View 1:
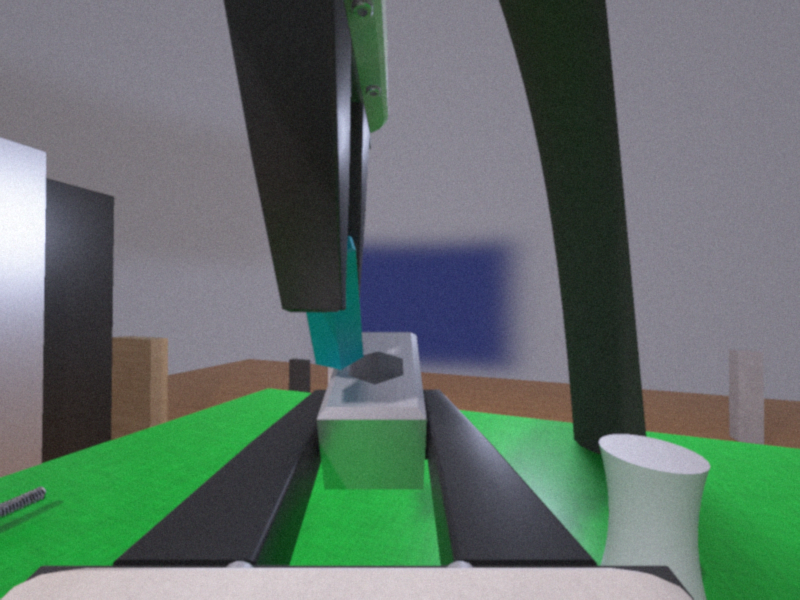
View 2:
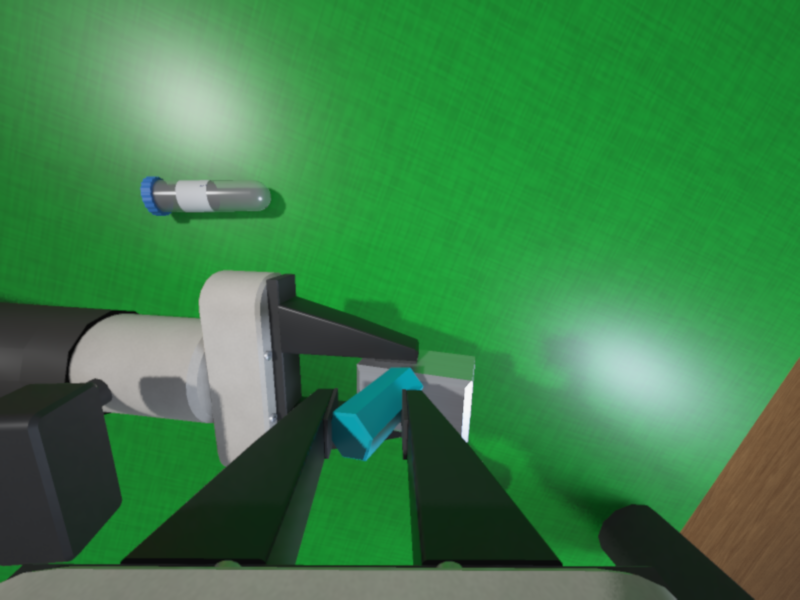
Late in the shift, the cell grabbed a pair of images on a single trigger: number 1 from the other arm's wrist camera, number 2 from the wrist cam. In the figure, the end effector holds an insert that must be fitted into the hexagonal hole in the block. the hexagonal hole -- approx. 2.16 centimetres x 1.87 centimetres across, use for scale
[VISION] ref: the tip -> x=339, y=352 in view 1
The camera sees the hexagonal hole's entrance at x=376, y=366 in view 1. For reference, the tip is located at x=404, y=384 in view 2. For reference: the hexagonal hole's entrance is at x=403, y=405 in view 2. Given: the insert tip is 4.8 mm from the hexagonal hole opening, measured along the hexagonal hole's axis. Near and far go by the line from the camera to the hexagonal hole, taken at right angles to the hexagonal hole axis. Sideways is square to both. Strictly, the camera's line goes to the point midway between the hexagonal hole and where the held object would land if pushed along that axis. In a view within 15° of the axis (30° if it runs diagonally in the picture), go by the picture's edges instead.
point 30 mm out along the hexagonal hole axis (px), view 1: x=374, y=285
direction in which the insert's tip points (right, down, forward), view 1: [0.00, 0.84, 0.55]
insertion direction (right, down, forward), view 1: [0.00, 0.93, 0.36]
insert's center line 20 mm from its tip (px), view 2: x=380, y=406
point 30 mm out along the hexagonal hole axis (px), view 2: x=383, y=448
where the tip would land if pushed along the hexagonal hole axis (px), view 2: x=407, y=379
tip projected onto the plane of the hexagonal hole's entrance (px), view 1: x=339, y=364
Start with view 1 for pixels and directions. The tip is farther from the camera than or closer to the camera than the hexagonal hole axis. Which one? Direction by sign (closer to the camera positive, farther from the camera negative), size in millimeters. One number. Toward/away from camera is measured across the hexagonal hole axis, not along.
-2.9
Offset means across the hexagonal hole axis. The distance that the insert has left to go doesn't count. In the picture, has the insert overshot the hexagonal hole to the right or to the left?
It has overshot to the left.
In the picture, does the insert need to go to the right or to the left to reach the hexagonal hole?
It needs to go to the right.
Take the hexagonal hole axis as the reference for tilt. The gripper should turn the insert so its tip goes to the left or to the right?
So the tip goes to the left.
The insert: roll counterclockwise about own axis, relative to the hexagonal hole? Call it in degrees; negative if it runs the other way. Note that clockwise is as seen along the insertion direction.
13
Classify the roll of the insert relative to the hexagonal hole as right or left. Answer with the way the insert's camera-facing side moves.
right
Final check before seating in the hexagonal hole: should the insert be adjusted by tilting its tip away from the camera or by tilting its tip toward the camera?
It should be adjusted by tilting its tip 12° toward the camera.
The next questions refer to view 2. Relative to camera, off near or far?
Near
